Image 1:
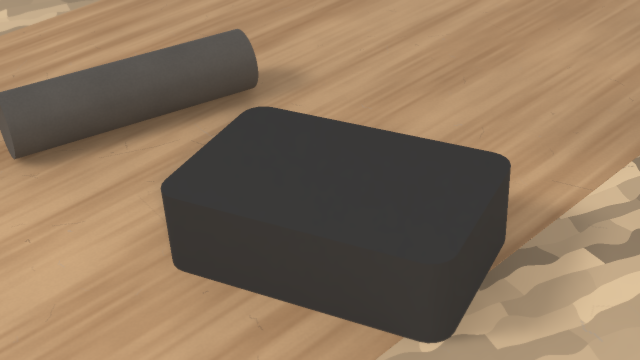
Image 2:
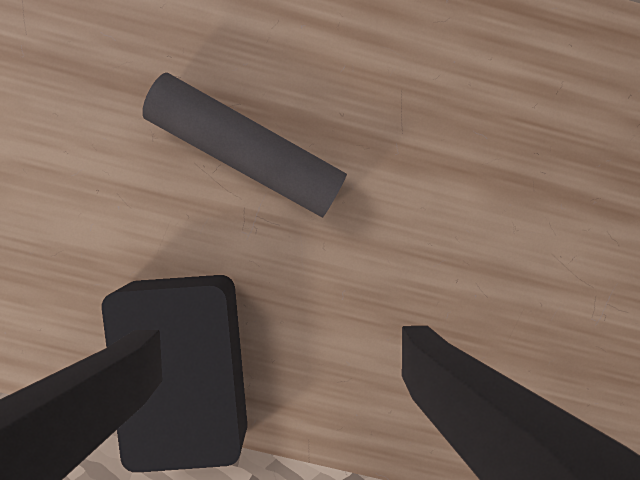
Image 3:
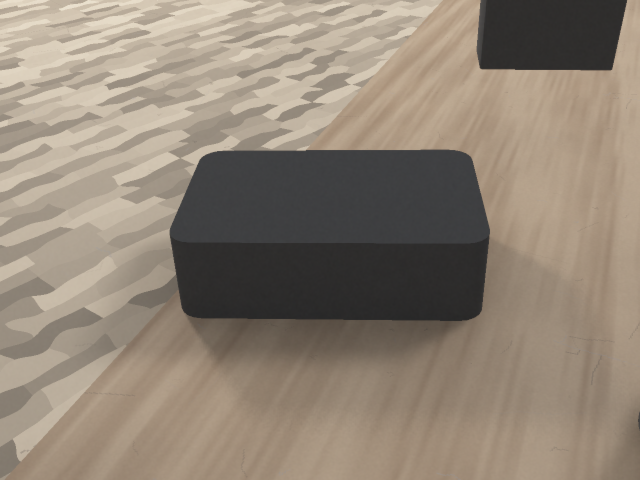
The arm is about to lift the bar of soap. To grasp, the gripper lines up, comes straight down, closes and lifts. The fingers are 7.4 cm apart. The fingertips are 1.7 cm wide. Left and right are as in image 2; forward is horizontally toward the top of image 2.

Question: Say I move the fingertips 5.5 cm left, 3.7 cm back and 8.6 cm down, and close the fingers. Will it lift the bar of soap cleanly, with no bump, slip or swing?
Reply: Yes

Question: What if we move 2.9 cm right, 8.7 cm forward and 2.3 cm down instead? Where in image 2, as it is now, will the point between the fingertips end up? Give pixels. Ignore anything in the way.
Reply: (369, 78)

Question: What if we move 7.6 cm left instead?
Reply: (33, 355)
